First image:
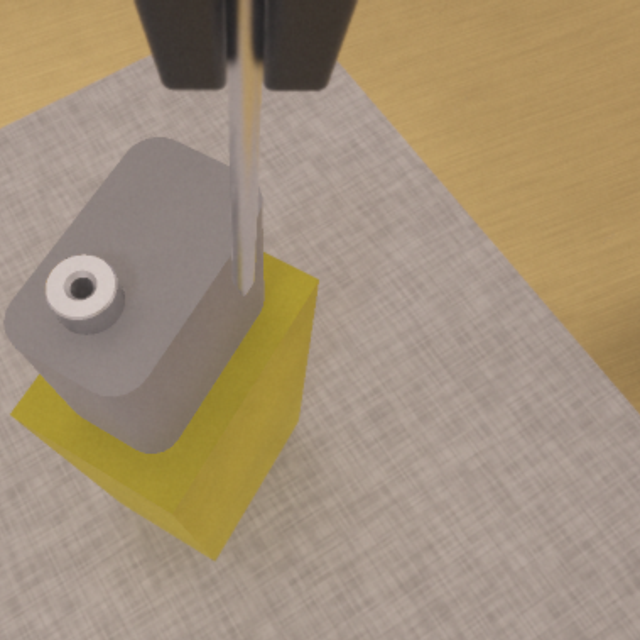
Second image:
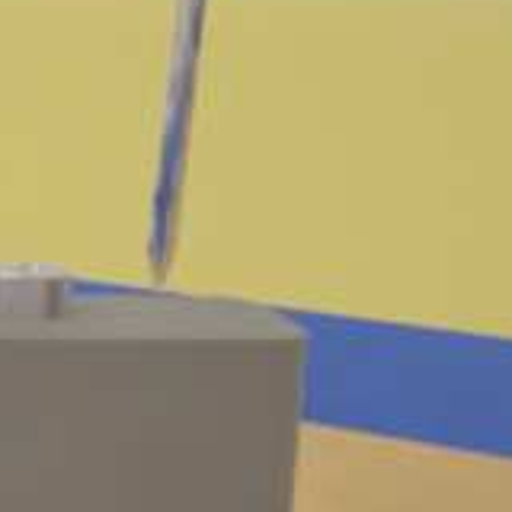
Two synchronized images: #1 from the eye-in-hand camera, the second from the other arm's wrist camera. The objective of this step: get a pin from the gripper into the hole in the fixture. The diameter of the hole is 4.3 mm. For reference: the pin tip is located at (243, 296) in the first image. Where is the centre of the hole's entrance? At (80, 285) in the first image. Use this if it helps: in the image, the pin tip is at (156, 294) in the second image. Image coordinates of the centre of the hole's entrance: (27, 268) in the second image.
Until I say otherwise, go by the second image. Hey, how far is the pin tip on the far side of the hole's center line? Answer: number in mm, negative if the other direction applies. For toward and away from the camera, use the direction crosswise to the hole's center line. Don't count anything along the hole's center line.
-23

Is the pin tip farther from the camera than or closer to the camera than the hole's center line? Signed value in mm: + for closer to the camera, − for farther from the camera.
23

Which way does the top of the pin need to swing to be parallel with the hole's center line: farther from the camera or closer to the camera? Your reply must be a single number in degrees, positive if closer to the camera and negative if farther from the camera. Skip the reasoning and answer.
0

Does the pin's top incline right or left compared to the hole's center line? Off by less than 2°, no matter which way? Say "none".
Right

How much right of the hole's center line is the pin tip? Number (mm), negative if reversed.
18
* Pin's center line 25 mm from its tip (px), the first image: (244, 202)
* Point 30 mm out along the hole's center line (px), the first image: (18, 174)
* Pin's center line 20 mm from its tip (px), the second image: (174, 141)
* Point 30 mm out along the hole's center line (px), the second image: (36, 63)
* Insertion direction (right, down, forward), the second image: [-0.03, 0.99, 0.17]
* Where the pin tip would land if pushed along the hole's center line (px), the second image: (156, 306)
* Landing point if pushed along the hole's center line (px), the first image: (243, 300)

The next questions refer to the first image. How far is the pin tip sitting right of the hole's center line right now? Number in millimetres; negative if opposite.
26

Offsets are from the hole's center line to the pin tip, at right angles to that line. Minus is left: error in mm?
26 mm
